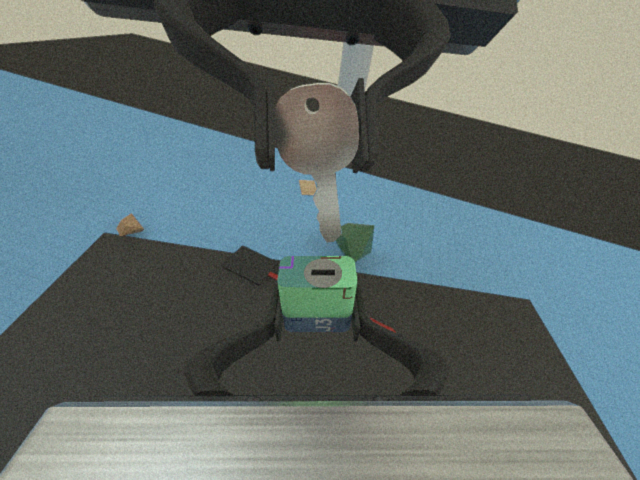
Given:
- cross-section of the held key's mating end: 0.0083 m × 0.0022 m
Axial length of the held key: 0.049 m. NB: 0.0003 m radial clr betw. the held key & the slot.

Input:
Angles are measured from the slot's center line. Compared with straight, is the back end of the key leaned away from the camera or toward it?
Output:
Away from the camera
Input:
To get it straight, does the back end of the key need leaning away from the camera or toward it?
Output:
Toward the camera
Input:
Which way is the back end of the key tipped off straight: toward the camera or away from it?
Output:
The back end is tipped away from the camera.
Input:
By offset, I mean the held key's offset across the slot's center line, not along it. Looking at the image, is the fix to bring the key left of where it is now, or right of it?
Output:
The fix is to bring it left.
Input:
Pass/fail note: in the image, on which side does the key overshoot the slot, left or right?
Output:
Right
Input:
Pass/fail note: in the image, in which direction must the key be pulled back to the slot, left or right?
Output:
Left
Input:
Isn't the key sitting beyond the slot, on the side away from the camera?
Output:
Yes
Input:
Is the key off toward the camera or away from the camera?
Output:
away from the camera
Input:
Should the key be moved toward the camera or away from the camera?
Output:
toward the camera
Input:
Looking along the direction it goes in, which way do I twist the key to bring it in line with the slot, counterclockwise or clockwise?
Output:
Twist it 5° counterclockwise.
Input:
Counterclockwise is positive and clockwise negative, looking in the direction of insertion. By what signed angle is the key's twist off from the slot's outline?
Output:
-5°
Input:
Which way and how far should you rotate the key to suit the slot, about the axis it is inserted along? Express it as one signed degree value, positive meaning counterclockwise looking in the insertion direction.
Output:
+5°
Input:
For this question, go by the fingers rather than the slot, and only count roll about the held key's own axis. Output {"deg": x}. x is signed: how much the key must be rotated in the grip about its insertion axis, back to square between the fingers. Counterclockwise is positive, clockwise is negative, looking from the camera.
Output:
{"deg": 14}
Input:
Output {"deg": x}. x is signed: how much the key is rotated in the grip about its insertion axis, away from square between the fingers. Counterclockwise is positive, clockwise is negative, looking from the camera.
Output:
{"deg": -14}
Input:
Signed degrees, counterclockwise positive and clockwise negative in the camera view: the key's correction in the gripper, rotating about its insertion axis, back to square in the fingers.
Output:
14°
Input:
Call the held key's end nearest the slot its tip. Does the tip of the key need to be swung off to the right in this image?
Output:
No.
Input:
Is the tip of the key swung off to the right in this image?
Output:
Yes.
